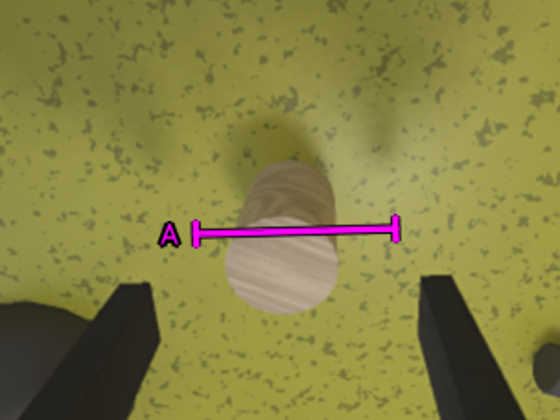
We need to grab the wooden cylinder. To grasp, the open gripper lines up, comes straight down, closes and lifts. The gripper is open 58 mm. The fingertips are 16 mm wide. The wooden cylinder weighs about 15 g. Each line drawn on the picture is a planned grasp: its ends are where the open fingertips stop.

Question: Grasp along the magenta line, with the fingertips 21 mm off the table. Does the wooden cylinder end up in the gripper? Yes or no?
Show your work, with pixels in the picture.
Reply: Open fingertips: [196, 233] and [395, 228]
Way in: clear.
The fingers overlap it by 18 mm from their tips.
Width at the pads: 28 mm
Once gripped, the pads press on it head-on.
Weight: about 15 g
Center of mass: [287, 230], 0 mm horizontally from the middle of where it's gripped
The pads can hold that.
Answer: Yes
